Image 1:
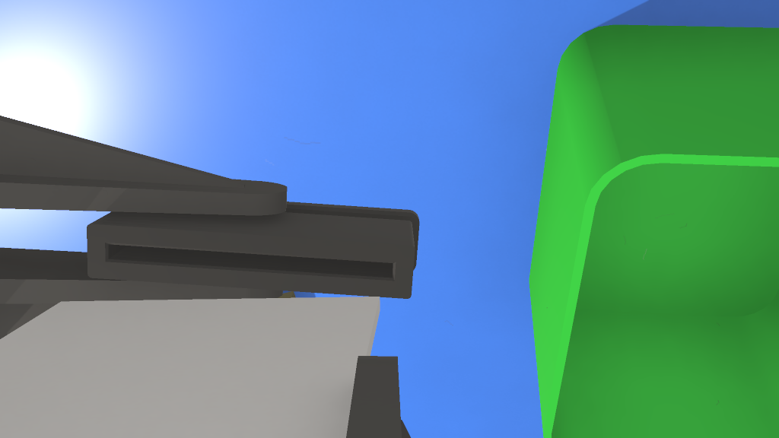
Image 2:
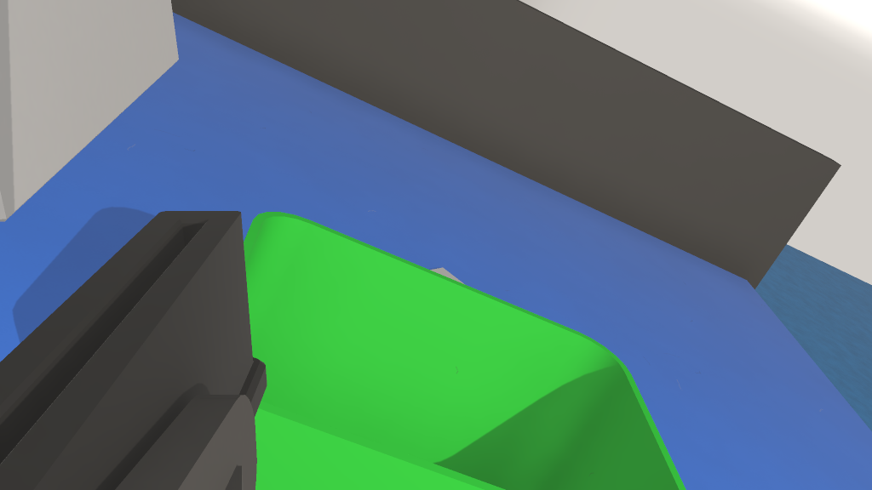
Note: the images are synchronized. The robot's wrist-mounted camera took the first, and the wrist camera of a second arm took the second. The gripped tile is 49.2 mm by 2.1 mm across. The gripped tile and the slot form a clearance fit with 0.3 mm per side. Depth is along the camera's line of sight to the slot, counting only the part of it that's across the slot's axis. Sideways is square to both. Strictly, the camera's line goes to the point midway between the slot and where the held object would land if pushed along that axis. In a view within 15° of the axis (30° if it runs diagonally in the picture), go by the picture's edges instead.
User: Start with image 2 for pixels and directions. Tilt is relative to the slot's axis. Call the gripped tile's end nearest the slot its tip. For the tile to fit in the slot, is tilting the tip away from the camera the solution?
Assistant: No

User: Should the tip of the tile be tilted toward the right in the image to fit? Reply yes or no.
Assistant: no

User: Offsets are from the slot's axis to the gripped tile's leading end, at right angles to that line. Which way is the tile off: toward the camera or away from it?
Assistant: Toward the camera, 2 mm.

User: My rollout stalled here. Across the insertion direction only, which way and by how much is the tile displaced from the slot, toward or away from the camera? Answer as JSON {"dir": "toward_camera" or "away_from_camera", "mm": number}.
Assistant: {"dir": "toward_camera", "mm": 2}

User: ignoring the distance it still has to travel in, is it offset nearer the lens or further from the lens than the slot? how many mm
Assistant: nearer the lens, 2 mm

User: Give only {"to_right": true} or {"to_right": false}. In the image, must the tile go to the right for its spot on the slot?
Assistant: {"to_right": false}

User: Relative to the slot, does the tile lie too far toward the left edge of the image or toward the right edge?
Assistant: It lies too far toward the right edge.
